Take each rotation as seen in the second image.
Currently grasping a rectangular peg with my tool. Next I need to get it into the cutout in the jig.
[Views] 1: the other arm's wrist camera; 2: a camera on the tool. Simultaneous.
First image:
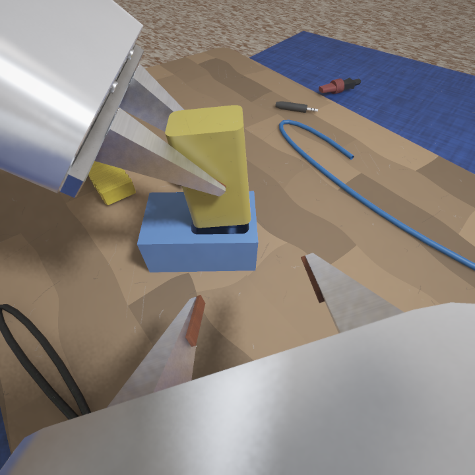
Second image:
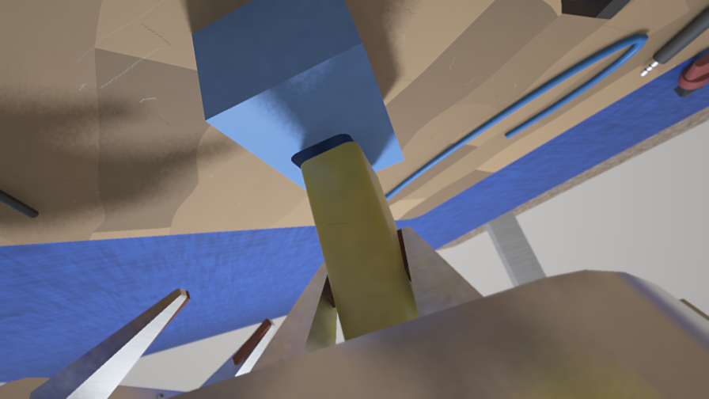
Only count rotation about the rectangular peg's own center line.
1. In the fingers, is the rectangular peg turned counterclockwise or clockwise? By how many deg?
0 deg

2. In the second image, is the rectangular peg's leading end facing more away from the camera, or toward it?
Away

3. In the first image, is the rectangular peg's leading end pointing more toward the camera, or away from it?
Away
